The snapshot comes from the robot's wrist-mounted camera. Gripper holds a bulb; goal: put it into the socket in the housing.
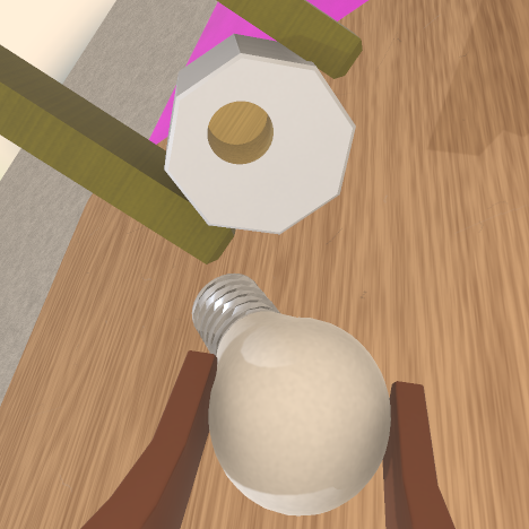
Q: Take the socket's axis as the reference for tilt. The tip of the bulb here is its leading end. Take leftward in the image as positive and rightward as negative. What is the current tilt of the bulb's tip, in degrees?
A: 18.1°
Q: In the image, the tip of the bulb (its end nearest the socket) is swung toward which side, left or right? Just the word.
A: left
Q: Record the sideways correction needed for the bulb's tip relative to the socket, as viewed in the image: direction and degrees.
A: Right, 18.1°
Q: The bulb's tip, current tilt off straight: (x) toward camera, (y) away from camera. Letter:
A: x
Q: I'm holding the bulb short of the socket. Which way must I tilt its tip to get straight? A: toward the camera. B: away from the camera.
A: B
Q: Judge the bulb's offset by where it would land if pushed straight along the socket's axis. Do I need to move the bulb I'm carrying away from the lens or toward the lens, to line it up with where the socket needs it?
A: I need to move it toward the lens.
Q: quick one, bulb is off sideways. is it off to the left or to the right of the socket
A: to the left
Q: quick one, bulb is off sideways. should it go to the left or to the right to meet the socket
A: to the right
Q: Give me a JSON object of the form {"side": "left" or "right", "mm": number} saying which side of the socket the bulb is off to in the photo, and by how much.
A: {"side": "left", "mm": 6.5}
